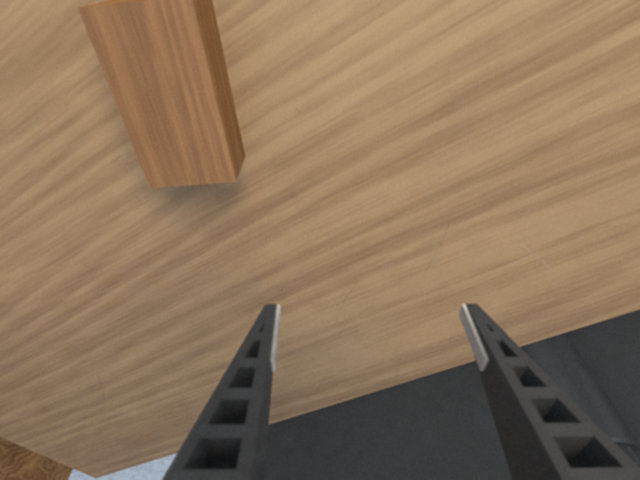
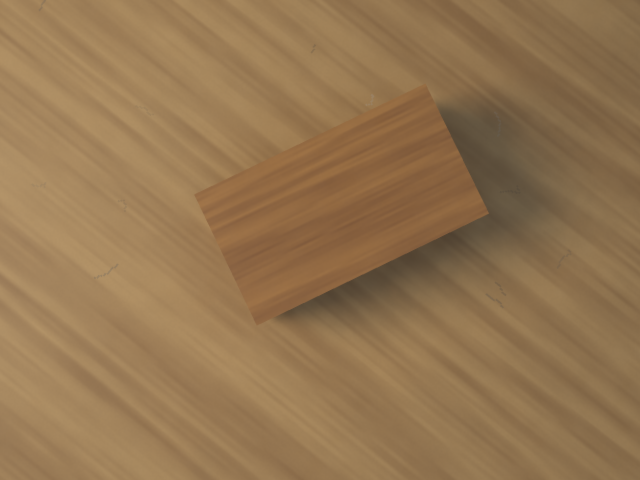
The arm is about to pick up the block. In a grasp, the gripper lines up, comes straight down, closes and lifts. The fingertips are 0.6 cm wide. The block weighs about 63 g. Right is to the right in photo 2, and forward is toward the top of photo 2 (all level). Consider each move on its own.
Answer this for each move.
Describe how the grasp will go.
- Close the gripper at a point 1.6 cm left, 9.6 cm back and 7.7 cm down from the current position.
It's held firmly, and lifts cleanly.
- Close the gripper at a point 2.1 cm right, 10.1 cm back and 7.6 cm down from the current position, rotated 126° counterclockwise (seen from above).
It slips out as the fingers close.
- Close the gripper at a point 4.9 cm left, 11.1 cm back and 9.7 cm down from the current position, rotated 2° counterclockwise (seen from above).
It's held firmly, and lifts cleanly.
